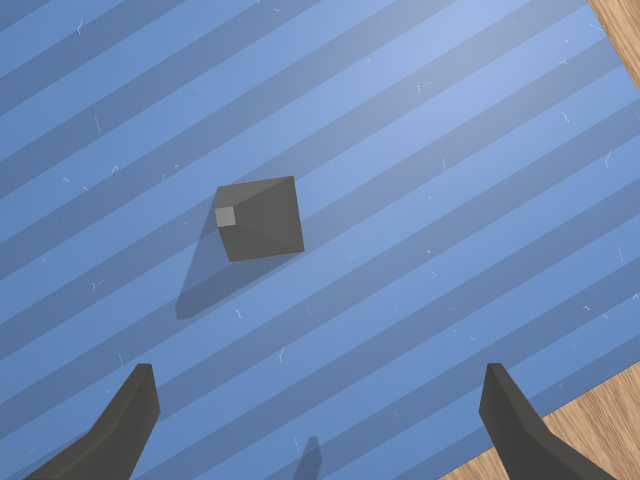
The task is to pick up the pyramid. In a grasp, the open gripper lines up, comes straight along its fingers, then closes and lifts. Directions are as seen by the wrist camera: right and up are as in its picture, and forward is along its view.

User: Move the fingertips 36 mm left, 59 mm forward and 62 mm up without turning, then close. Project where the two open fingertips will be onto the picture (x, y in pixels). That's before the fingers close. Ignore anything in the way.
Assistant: (128, 206) and (353, 206)

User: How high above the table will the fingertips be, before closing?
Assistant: 75 mm

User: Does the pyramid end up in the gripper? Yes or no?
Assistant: Yes

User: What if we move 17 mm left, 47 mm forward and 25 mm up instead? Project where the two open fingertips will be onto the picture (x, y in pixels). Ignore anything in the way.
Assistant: (160, 292) and (400, 291)

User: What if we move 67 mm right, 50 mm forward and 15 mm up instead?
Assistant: (356, 313) and (593, 313)
